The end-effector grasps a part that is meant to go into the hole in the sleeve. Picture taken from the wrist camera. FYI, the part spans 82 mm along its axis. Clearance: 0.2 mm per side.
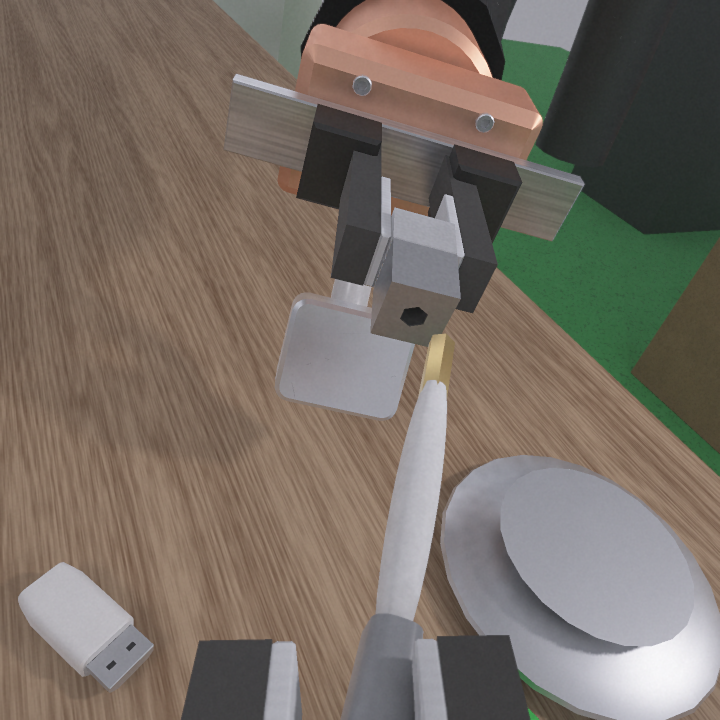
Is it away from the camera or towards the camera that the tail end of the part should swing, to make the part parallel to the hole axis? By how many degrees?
away, 7 degrees
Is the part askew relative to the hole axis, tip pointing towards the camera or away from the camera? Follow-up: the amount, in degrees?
away, 7 degrees
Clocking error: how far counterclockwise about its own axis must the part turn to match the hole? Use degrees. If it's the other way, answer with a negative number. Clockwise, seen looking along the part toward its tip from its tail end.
-2
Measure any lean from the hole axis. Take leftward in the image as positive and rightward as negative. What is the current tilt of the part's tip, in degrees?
-8°
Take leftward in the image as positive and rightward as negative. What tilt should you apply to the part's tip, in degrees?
8°
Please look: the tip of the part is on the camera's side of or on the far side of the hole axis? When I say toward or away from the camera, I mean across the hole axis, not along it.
camera's side
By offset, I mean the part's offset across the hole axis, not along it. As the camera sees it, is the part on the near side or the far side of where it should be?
the near side
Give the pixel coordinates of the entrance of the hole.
[413, 316]
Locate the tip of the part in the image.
[441, 342]
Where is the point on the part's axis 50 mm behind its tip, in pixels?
[393, 621]
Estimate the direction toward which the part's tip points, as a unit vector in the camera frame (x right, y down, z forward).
[0.21, -0.64, 0.74]
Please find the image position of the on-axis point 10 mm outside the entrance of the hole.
[413, 355]
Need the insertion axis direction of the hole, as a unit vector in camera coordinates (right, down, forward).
[0.06, -0.73, 0.68]
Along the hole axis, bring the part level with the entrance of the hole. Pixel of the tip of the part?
[440, 305]
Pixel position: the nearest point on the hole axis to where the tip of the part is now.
[413, 353]
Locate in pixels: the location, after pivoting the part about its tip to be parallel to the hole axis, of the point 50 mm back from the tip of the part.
[455, 649]
